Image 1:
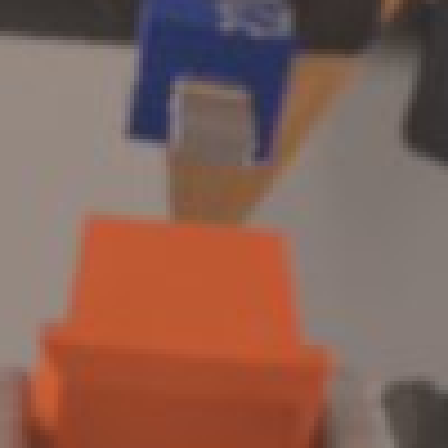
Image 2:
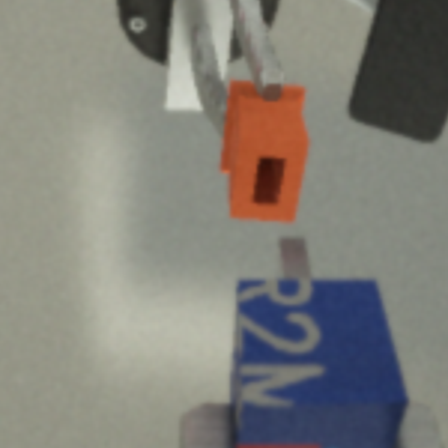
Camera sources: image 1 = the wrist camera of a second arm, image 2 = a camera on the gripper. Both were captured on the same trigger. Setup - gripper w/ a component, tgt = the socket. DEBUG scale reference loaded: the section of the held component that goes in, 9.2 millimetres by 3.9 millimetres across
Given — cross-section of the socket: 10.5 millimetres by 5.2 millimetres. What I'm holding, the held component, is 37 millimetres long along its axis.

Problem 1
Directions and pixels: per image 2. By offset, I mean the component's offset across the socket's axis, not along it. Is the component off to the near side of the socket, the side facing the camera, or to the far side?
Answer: near
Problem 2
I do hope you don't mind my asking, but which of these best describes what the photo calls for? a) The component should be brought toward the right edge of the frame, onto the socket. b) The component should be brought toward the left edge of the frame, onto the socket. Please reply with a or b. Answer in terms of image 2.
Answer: b
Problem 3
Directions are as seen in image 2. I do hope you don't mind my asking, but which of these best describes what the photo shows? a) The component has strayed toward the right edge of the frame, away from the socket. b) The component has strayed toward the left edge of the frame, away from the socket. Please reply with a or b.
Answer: a
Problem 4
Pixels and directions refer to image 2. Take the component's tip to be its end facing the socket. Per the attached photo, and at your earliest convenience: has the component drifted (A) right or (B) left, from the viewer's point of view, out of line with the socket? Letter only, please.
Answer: A
